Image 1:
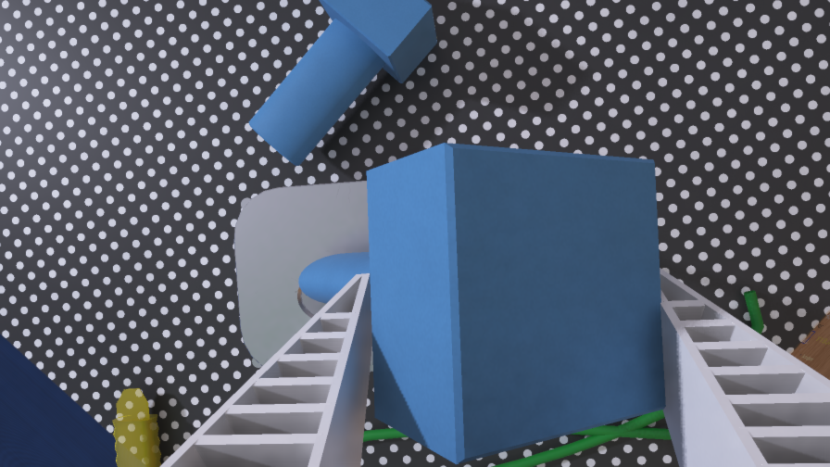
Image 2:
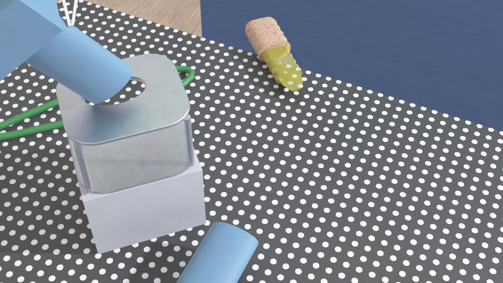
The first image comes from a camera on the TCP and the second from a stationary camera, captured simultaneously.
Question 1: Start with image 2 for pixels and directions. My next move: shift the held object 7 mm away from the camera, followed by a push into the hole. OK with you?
No. Tilt the held object's tail end 35° right and 4° away from the camera, pivoting on its tip. Twist it 2° counterclockwise, as seen from its tail end. Then make that move, and guide it straight in.
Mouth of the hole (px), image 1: (354, 294)
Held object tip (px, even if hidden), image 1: (348, 278)
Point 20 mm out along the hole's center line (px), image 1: (342, 301)
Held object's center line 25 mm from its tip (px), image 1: (378, 280)
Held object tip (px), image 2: (112, 85)
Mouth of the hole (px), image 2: (114, 90)
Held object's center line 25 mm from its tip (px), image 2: (85, 68)
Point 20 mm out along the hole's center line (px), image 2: (109, 69)
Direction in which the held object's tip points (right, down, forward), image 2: [0.52, 0.38, 0.76]
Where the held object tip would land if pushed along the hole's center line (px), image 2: (114, 97)
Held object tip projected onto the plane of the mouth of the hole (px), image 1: (355, 276)
